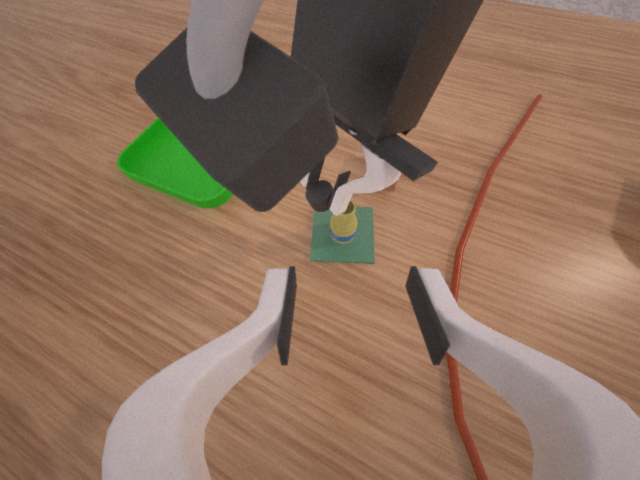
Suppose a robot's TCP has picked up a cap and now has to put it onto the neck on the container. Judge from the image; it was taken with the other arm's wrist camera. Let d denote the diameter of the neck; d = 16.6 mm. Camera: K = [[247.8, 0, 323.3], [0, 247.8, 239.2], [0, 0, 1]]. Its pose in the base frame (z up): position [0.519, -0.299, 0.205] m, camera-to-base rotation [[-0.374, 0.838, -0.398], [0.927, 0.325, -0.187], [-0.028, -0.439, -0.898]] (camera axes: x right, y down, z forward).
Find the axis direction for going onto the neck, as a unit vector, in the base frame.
[0.00, 0.00, -1.00]
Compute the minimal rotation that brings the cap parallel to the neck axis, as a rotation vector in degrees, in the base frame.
[-18, -4, 0]
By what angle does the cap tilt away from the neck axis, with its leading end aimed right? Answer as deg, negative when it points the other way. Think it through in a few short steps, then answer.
Leading end at [323, 200]
10 mm back along its center line: [319, 192]
If it were straight, that would be at [323, 192]
The difference has a component of 4.5 px left
At about 1.39 px/mm, that's 4.5 / 1.39 = 3.2 mm
Its tail end leans asin(3.2 / 10) = 19° that way, so its leading end points right
=> 19
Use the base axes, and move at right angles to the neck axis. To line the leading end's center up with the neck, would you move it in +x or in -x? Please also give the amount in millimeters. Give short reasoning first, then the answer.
Move right ≈ 16.1 mm, along [-0.34, 0.94, 0.00]
Move away from the camera ≈ -2.6 mm, along [-0.94, -0.34, 0.00]
x: 16.1 × -0.34 + -2.6 × -0.94 = -3.0 mm
=> -x, 3.0 mm
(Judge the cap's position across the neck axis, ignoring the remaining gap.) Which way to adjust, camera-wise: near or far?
Near.
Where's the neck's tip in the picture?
[345, 206]
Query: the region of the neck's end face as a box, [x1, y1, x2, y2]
[334, 197, 355, 215]
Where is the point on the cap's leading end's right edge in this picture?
[337, 198]
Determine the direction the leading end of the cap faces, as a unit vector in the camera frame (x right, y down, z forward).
[0.35, 0.46, 0.82]
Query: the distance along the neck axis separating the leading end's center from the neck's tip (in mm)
3.8 mm
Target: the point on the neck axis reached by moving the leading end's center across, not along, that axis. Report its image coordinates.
[345, 203]
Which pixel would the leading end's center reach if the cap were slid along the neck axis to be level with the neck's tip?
[324, 203]
